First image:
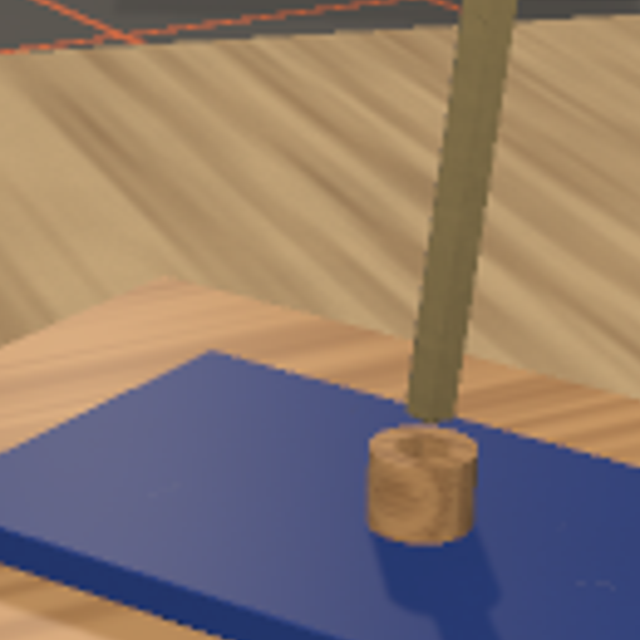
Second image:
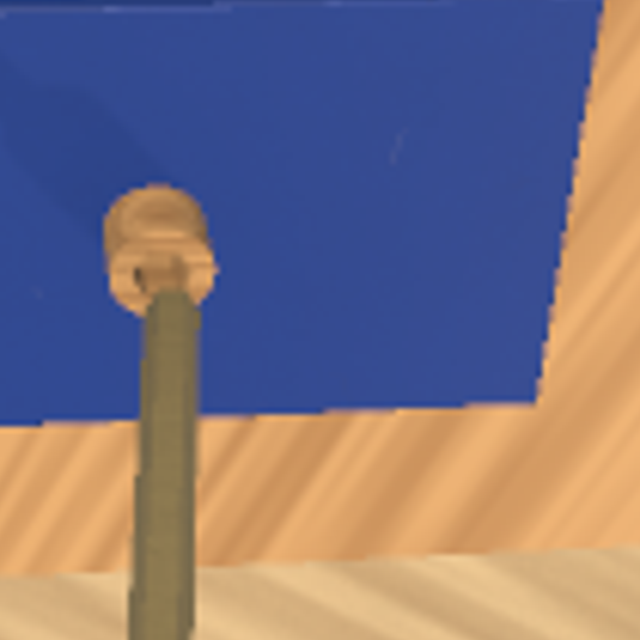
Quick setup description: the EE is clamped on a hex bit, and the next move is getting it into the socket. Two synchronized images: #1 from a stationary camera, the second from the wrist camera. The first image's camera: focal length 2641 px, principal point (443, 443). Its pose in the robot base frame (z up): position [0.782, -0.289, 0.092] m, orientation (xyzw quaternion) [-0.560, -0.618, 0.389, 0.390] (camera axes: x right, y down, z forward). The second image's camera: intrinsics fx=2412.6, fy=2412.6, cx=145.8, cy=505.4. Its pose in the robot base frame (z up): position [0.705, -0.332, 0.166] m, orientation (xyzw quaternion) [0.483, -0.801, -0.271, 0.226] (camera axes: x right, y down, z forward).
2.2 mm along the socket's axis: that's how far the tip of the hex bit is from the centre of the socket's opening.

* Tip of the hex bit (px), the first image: (429, 412)
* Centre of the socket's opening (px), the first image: (423, 446)
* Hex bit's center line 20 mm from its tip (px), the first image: (464, 172)
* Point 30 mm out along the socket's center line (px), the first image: (441, 61)
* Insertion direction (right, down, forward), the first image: [-0.05, 0.92, 0.39]
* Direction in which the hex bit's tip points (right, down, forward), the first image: [-0.13, 0.86, 0.49]
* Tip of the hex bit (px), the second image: (172, 308)
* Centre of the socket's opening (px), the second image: (162, 274)
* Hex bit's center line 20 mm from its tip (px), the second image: (166, 461)
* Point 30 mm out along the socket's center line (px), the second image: (208, 528)
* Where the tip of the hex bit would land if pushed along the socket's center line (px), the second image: (169, 291)
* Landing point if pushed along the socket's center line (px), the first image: (428, 438)
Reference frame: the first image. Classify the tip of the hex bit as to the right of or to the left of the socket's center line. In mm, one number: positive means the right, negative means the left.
0
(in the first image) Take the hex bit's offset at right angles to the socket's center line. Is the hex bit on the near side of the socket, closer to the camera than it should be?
No
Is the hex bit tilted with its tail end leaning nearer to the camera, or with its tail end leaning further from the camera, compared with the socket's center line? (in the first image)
Nearer
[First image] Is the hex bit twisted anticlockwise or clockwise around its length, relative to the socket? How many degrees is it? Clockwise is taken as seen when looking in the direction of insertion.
Can't tell exactly from this view: probably between 20° clockwise and 12° anticlockwise. I'd look again from closer, or from another side.
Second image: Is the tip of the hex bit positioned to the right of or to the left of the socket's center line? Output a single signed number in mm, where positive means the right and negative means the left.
0
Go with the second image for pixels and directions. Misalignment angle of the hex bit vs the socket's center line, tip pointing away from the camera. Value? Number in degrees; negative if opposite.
+4
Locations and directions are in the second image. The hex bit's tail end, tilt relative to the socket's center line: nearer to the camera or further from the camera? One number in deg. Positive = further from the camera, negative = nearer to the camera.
-4
